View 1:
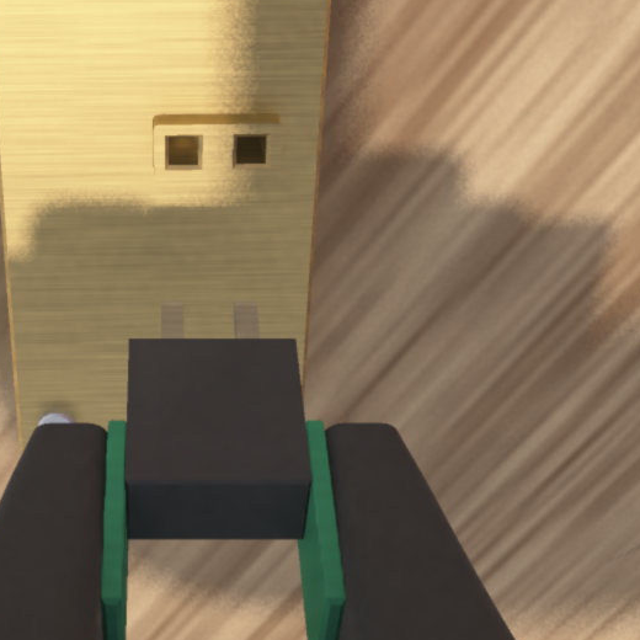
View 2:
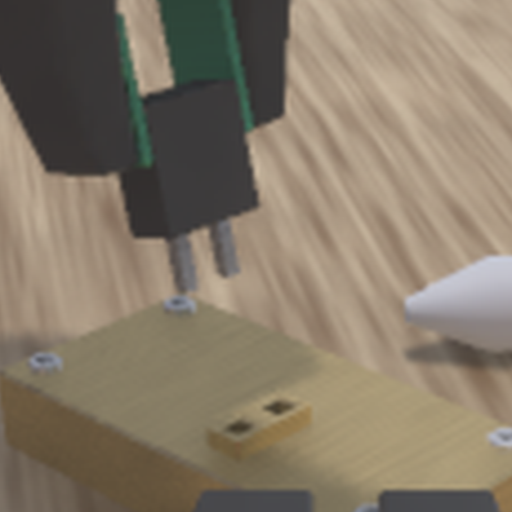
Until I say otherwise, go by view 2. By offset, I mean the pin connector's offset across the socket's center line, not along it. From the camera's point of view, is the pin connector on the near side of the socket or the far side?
The far side.

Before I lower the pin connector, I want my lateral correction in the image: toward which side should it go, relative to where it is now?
The right.

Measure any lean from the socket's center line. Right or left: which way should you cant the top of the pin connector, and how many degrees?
Right, 7 degrees

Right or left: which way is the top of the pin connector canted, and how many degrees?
Left, 7 degrees

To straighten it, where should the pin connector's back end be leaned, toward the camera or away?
It should be leaned toward the camera.
